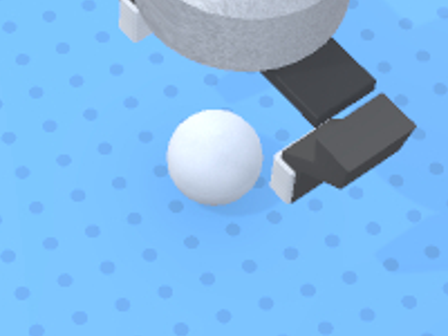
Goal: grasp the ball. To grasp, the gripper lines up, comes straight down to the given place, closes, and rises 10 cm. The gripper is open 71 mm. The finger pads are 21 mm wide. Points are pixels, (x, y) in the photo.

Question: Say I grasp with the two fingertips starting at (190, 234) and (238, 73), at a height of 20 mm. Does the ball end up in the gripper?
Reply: Yes
